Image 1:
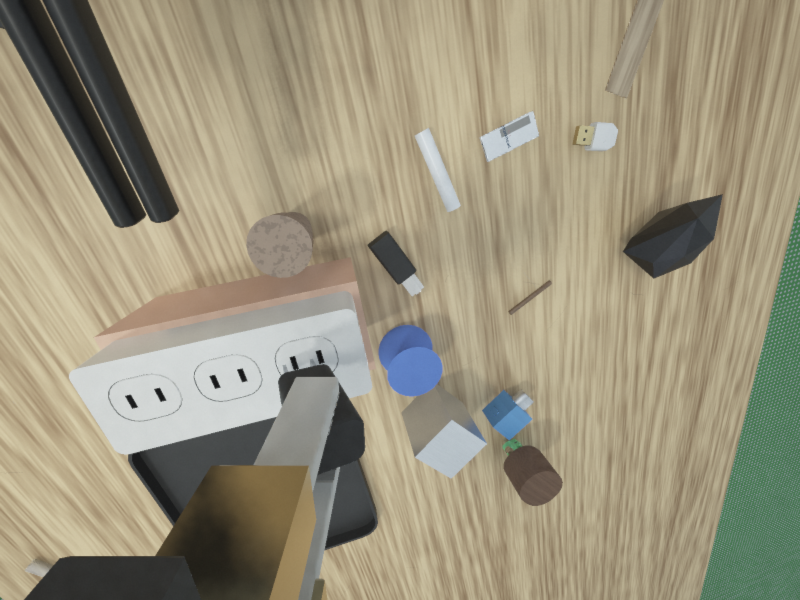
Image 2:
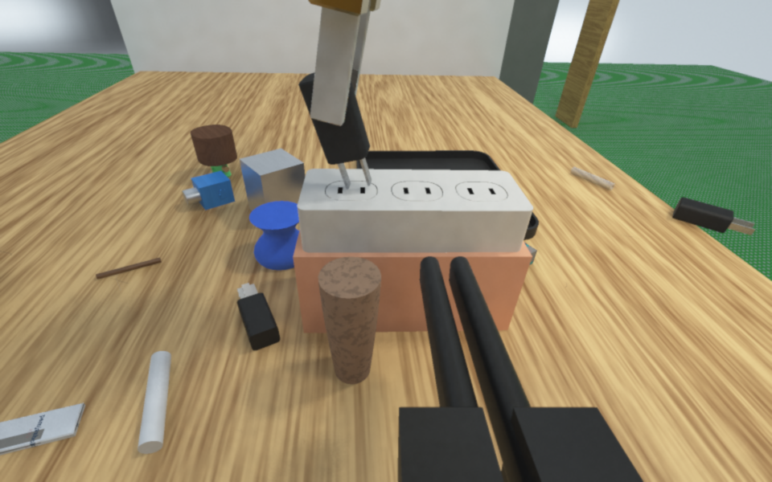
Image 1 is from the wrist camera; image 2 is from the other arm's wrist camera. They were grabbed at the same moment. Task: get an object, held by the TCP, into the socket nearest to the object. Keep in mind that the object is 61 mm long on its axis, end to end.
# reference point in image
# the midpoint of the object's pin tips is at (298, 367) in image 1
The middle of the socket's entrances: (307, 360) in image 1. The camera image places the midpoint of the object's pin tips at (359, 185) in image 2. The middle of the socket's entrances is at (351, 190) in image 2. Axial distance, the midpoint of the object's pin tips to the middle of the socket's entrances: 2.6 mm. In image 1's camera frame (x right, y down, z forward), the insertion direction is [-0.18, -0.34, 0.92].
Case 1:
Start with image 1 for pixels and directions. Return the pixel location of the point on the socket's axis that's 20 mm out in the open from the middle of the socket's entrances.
(303, 382)
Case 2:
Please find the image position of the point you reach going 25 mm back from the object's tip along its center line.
(309, 392)
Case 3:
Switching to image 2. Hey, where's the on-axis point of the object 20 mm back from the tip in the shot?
(348, 153)
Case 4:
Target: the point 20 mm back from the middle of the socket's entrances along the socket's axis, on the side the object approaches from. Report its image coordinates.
(350, 157)
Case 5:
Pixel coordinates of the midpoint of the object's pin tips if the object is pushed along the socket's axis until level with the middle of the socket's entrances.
(359, 189)
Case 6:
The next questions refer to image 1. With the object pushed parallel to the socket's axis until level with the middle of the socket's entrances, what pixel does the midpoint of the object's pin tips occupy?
(299, 364)
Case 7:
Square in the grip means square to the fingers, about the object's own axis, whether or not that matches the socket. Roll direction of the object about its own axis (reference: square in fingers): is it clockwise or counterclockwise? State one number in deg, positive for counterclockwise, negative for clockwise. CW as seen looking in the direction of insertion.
-1
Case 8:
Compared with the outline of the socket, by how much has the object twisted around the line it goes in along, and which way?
Clockwise, 9°.
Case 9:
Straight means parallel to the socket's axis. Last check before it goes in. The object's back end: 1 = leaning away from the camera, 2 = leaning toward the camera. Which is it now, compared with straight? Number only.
2
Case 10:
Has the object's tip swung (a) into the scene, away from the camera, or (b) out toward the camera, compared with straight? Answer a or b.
a
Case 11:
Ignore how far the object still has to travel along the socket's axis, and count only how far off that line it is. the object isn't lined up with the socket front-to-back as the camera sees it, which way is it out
back, away from the camera
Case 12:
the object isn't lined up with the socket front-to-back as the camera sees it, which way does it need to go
forward, toward the camera
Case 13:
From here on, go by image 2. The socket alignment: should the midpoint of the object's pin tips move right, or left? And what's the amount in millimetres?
4.5 mm left
